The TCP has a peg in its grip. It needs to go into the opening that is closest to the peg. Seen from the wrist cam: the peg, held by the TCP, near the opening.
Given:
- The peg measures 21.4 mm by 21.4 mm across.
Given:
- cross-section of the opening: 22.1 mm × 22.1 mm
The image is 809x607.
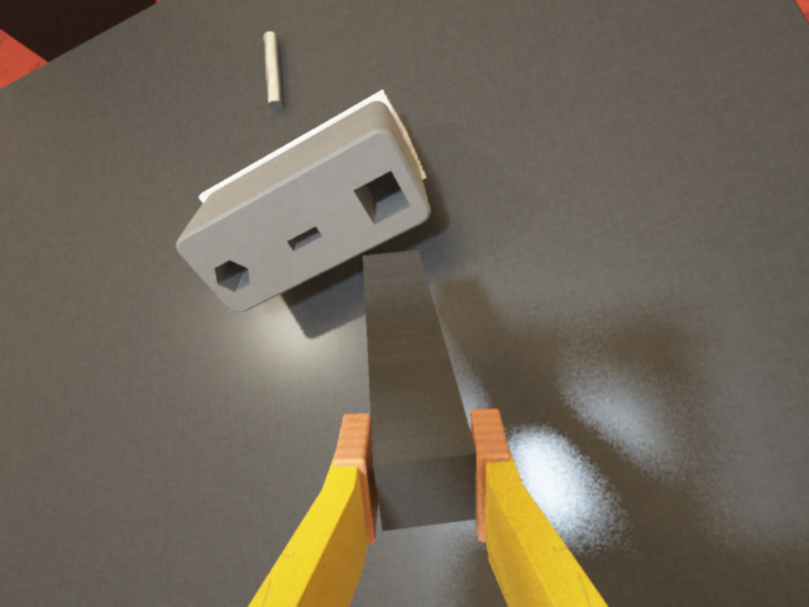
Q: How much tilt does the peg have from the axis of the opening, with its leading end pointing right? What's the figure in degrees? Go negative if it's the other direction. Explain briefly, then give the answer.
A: Leading end at [392, 277]
50 mm back along its center line: [404, 353]
If it were straight, that would be at [400, 361]
The difference has a component of 4.9 px right
At about 3.26 px/mm, that's 4.9 / 3.26 = 1.5 mm
Its back end leans asin(1.5 / 50) = 2° that way, so its leading end points left
Final answer: -2
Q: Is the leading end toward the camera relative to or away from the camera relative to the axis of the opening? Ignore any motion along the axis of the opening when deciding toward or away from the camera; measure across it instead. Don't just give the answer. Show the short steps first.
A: Leading end at [392, 277], opening at [382, 198]
Gap along the axis ≈ 77.1 mm
Pushed straight in, it lands at [385, 201]
Its miss has a component of 3.4 px away from the camera
Scale that way ≈ 1.81 px/mm
Offset = 3.4 / 1.81 = 1.9 mm
Final answer: away
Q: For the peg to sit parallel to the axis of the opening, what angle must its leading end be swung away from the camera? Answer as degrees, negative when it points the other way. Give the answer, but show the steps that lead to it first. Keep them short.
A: If it were straight, the peg would be seen about 31° from end-on
It's seen about 28° from end-on
Its back end leans 31 - 28 = 3° toward the camera, so its leading end points away from the camera
Final answer: -3
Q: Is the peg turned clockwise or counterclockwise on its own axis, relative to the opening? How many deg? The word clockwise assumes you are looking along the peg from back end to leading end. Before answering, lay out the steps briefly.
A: Across its leading end, its midline runs from [365, 280] to [419, 275]
Matched to the opening, that would run from [369, 289] to [417, 265]
So it's rolled about 24° clockwise
Final answer: clockwise, 24°
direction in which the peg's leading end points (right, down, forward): [-0.09, -0.50, 0.86]
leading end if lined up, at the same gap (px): [388, 274]
